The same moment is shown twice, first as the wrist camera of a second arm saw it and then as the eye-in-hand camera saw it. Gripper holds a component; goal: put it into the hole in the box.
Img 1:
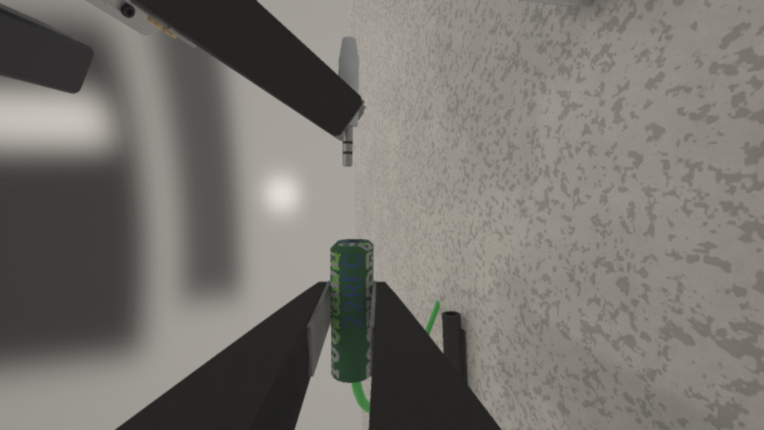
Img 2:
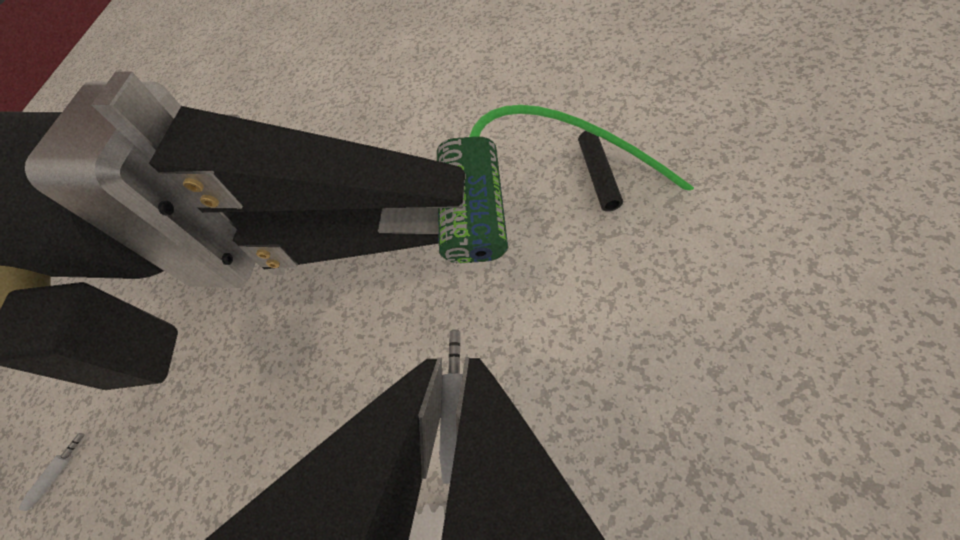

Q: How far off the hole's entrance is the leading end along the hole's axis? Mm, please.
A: 28 mm
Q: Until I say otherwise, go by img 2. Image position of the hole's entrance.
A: [480, 253]
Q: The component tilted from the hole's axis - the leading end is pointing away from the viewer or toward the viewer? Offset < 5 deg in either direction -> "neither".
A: neither
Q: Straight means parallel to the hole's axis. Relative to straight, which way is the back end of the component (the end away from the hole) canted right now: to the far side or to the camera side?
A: Far side
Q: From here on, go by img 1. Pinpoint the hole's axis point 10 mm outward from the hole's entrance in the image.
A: [353, 215]
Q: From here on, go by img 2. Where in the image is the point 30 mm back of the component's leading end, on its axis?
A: [452, 433]
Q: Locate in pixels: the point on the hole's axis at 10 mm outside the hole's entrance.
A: [482, 279]
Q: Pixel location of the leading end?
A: [455, 330]
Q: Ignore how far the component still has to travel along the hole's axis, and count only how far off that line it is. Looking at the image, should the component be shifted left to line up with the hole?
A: No
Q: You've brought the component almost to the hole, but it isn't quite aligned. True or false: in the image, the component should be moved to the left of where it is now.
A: False
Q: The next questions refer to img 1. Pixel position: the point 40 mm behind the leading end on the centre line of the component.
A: [349, 46]
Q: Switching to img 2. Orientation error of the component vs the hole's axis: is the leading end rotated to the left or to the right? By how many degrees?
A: Right, 4 deg
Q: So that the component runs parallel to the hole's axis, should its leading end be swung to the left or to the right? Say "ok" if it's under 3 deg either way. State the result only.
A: Left
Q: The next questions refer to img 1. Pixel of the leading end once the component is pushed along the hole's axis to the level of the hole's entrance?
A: [347, 245]
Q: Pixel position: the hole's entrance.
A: [353, 241]
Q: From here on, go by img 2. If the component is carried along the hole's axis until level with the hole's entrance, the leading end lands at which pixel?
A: [451, 253]
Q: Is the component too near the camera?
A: Yes
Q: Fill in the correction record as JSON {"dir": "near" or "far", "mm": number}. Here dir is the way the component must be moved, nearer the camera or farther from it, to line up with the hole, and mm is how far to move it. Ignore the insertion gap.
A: {"dir": "far", "mm": 1}
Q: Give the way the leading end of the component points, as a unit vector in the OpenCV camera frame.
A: [0.00, -0.90, 0.44]
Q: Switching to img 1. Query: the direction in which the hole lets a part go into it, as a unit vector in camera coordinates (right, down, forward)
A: [0.00, 1.00, 0.05]
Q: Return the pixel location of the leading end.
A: [347, 166]
